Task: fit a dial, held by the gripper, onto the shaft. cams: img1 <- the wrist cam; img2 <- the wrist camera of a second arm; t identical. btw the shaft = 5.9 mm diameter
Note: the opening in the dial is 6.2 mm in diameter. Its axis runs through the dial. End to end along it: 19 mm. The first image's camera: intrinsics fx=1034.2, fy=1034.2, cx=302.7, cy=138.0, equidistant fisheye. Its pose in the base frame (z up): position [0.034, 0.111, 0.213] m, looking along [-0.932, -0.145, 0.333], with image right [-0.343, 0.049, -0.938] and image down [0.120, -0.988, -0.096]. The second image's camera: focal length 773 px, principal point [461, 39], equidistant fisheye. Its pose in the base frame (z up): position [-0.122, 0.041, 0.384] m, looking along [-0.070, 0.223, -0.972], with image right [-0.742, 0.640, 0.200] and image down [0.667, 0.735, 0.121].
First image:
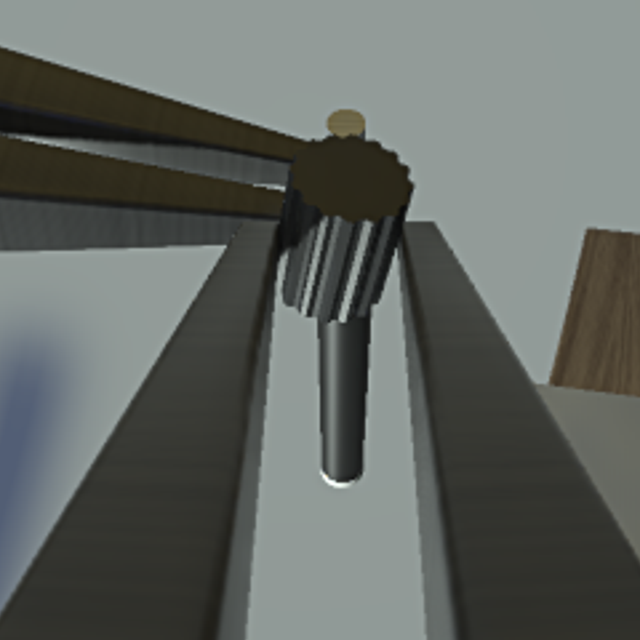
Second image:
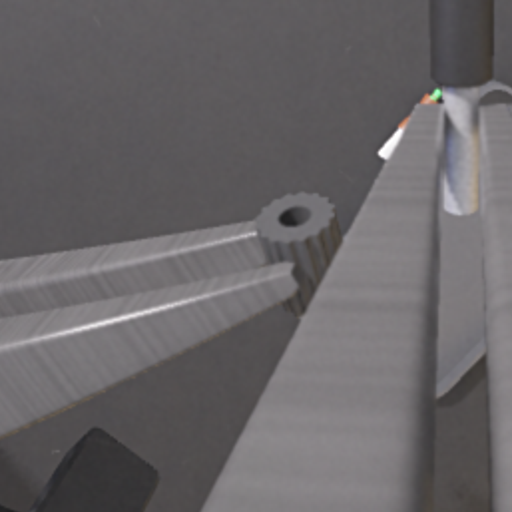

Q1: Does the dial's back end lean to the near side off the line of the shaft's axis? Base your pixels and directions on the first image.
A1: No
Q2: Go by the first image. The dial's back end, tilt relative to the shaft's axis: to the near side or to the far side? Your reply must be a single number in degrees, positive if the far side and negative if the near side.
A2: +5.5
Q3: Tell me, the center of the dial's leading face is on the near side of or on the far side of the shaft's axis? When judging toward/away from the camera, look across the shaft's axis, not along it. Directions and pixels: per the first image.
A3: Near side
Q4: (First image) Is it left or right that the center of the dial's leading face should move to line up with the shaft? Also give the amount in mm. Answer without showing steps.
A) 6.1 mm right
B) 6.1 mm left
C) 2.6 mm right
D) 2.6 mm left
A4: C
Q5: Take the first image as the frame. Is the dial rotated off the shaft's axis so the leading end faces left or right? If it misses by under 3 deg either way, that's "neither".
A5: Left
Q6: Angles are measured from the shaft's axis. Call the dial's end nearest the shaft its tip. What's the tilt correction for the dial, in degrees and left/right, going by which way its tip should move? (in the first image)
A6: 9.2° right
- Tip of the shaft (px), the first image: [346, 123]
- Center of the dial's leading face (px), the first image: [327, 278]
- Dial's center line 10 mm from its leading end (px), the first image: [340, 226]
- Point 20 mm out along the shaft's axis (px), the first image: [346, 22]
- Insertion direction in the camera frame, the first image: [0.03, 0.67, 0.74]
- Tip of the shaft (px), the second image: [461, 206]
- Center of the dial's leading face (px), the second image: [294, 216]
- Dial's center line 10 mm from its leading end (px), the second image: [306, 258]
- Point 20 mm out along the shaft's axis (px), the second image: [461, 299]
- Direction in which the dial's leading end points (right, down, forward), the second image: [-0.10, -0.90, -0.42]
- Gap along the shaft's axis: 2.5 mm
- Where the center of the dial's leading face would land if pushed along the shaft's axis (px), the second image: [293, 204]
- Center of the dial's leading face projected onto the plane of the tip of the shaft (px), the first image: [327, 288]
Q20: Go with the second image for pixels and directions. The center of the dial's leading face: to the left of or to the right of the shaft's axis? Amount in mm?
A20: 29.4 mm left
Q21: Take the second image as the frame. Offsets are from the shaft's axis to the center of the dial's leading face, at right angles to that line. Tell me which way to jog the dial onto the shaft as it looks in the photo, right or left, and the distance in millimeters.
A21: Right, 29.4 millimeters
